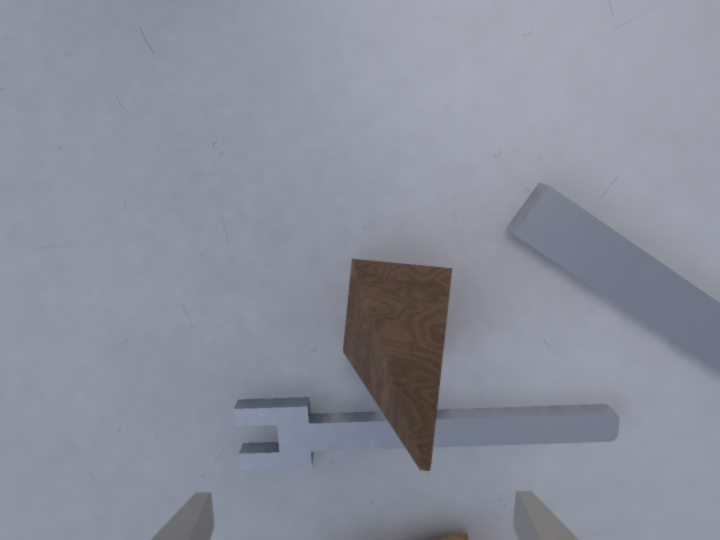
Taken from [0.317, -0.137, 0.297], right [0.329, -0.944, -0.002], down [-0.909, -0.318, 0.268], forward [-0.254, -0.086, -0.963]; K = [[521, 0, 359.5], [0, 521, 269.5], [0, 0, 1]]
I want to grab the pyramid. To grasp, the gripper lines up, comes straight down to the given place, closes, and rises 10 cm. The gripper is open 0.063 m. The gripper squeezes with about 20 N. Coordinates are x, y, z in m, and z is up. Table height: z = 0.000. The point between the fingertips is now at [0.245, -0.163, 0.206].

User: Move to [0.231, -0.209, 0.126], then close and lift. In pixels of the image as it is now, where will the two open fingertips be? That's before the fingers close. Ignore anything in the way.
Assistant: [382, 419] and [553, 419]

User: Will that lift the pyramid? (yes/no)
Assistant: yes

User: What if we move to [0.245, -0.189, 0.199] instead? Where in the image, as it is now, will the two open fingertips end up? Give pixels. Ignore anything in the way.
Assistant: [329, 519] and [609, 518]

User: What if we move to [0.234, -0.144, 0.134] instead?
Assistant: [207, 370] and [390, 369]

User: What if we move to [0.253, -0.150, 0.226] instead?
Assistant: [114, 531] and [494, 530]

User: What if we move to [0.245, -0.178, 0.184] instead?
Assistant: [295, 464] and [545, 463]

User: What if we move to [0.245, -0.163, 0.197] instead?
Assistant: [223, 480] and [503, 479]

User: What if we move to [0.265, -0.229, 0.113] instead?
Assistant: [460, 342] and [625, 341]
